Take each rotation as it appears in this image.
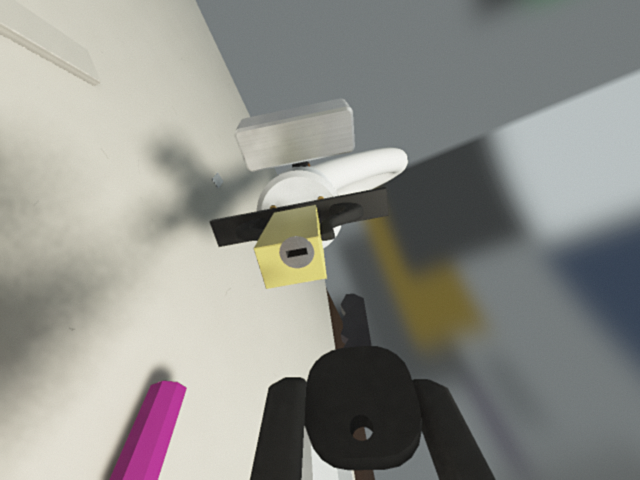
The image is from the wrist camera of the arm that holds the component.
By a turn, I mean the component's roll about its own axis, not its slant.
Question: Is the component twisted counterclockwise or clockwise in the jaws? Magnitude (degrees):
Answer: Counterclockwise, 13°
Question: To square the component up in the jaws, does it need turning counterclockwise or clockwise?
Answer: Clockwise
